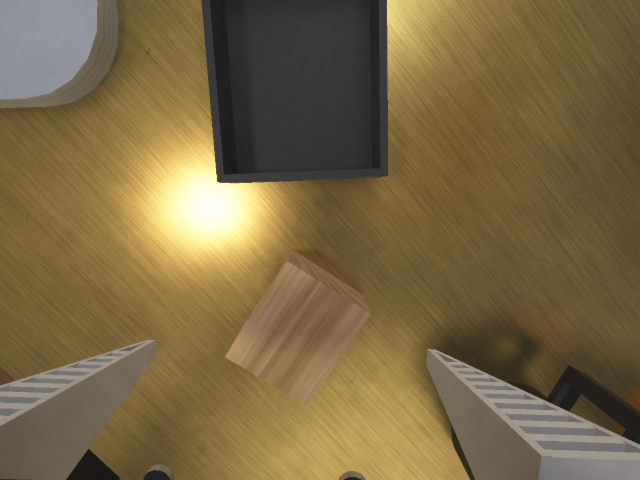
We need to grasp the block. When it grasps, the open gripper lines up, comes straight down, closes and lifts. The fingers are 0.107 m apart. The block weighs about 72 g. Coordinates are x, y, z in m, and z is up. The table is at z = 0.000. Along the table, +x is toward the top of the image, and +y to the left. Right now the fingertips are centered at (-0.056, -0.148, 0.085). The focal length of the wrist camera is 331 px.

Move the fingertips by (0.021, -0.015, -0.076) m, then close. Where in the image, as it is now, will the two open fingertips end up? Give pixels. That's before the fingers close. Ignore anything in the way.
(239, 256) and (414, 262)

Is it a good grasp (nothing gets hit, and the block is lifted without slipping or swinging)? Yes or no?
No
